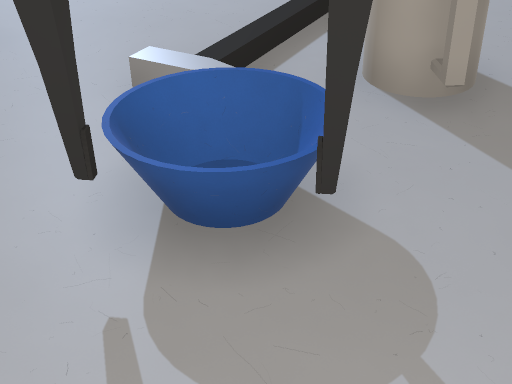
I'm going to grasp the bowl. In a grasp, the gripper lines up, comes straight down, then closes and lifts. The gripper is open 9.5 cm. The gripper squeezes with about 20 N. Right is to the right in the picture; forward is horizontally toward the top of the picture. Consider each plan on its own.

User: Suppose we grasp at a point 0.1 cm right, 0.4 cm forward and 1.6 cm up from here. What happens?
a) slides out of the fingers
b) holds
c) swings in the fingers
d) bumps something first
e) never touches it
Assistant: e

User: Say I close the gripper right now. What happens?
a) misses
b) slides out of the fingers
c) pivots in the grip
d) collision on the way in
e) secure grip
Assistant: b

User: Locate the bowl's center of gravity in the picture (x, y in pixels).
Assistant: (225, 158)

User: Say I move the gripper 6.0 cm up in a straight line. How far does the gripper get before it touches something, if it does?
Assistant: All the way
